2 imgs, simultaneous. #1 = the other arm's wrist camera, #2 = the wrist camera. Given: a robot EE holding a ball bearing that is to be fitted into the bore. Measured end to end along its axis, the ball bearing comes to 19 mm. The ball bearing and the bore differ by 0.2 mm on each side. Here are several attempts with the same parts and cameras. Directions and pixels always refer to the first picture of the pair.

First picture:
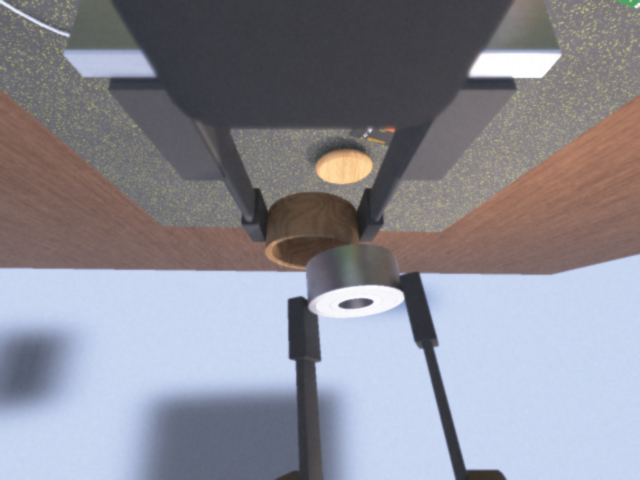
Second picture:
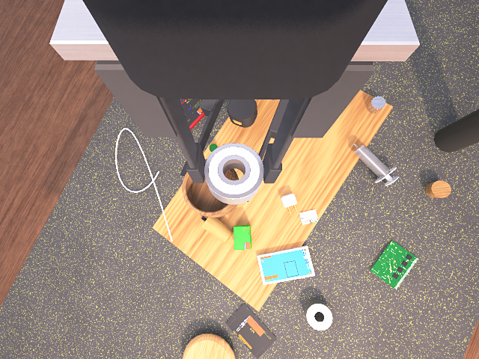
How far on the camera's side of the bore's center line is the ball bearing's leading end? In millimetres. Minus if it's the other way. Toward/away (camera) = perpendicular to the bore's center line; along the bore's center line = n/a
+10.9
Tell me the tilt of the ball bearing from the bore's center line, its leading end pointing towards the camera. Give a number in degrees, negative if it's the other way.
-6
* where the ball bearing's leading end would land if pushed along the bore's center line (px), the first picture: [349, 245]

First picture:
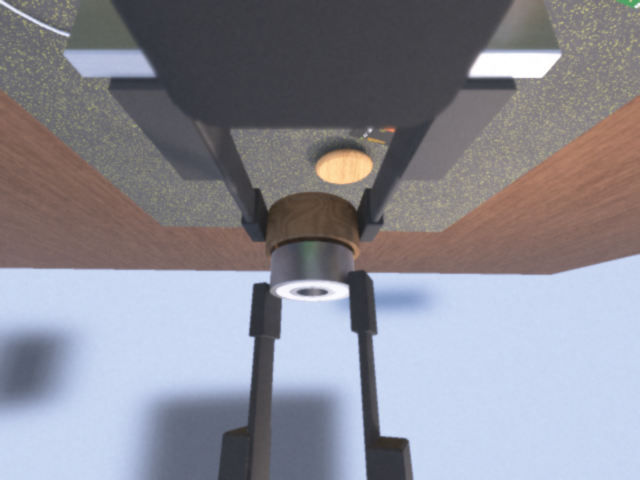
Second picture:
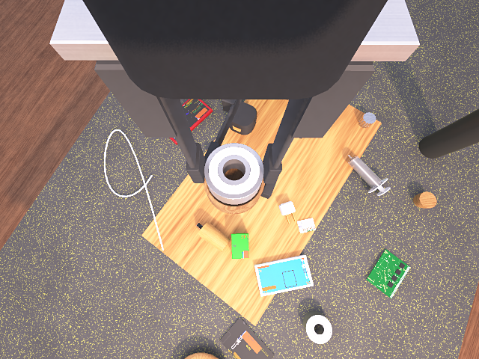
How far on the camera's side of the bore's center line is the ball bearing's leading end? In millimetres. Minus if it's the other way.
0.0
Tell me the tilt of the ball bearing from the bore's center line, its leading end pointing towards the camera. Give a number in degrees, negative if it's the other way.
0
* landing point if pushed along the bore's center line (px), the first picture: [312, 254]

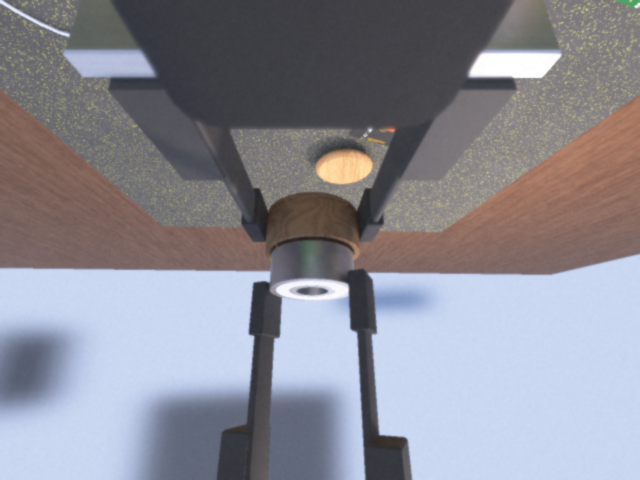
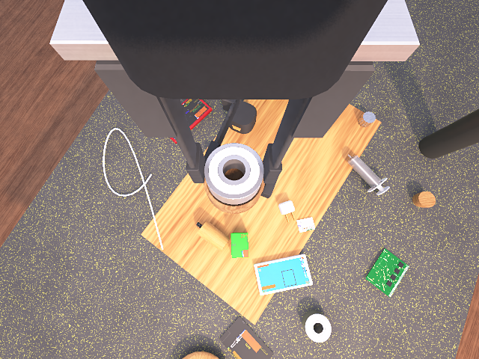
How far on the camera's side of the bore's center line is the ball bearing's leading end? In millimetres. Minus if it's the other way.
-0.1
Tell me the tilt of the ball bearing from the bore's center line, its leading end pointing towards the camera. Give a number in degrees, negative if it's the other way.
0
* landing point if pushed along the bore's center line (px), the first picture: [312, 254]

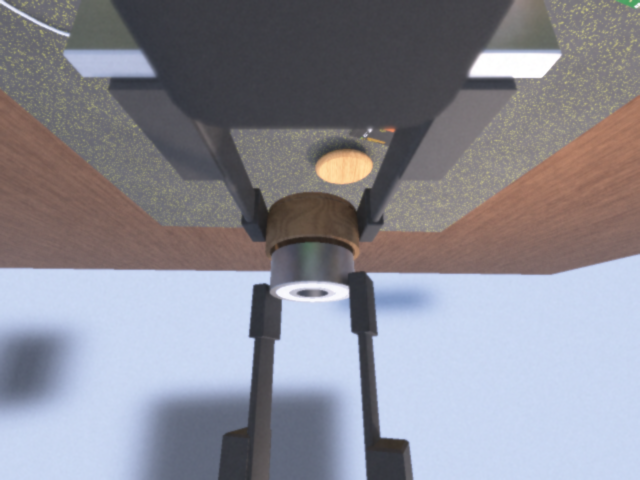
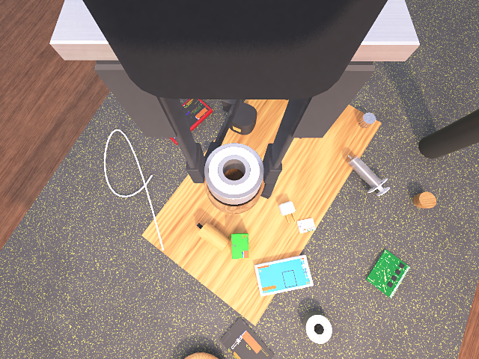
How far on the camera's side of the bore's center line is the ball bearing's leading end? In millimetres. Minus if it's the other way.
-0.1
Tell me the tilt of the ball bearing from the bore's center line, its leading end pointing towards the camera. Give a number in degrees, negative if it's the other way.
0
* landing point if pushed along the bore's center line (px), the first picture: [312, 254]

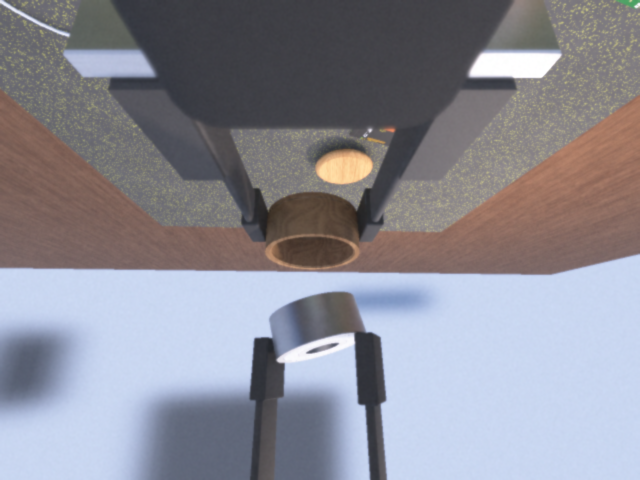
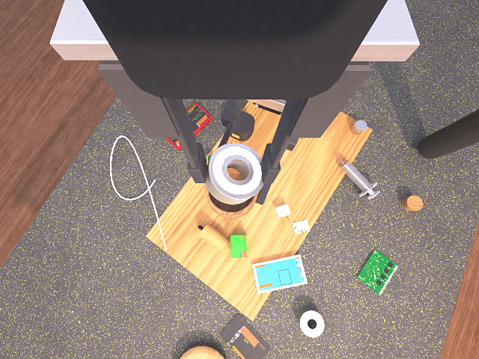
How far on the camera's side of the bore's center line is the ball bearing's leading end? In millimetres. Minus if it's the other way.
+0.1
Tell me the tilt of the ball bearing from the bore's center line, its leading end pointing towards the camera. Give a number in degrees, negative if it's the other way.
-6
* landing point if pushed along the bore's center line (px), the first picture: [312, 254]
